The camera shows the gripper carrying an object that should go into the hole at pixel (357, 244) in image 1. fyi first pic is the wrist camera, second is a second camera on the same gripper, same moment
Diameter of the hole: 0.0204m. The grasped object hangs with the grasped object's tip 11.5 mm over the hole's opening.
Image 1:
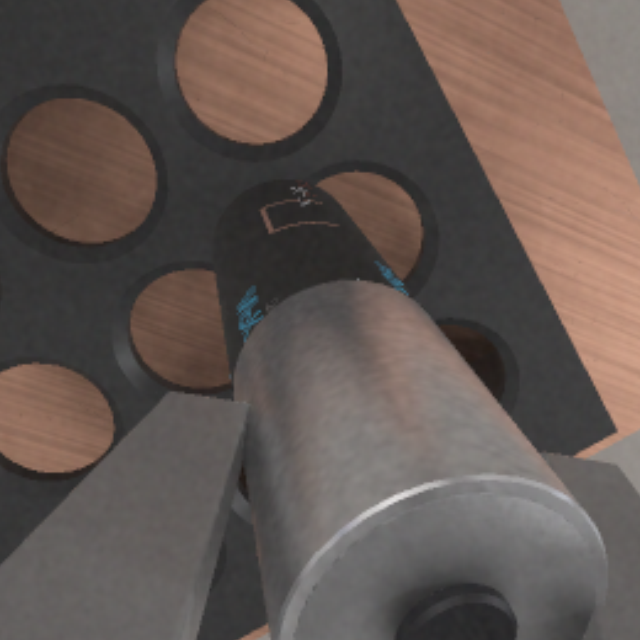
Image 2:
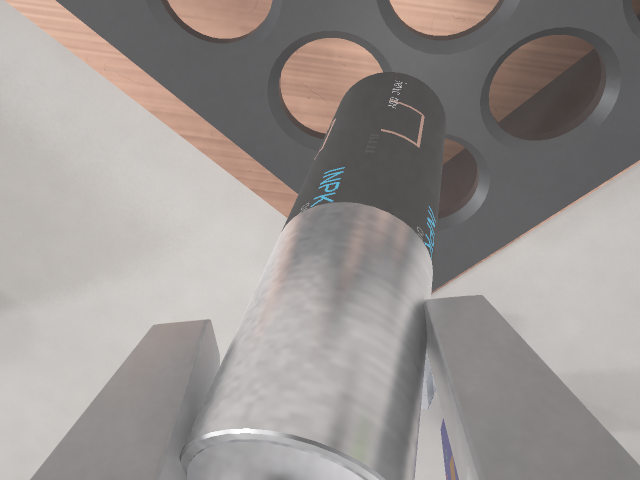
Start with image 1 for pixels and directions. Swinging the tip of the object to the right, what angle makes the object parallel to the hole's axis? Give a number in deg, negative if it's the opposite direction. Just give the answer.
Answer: 8
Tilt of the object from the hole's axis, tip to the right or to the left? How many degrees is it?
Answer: Left, 8°
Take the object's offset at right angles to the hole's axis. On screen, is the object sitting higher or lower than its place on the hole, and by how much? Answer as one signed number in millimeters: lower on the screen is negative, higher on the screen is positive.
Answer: +2.8 mm
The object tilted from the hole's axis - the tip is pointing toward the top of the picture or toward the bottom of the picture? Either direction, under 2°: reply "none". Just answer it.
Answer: Up
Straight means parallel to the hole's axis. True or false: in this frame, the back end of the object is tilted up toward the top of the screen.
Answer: False
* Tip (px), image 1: (284, 249)
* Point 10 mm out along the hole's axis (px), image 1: (363, 263)
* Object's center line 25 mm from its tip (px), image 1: (318, 325)
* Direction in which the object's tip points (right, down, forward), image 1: [-0.26, -0.38, 0.89]
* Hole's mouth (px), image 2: (331, 96)
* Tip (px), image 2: (390, 123)
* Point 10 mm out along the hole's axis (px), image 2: (328, 120)
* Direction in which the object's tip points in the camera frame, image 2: [0.22, -0.60, 0.77]
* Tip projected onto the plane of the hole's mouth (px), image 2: (388, 95)
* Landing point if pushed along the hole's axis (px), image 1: (285, 227)
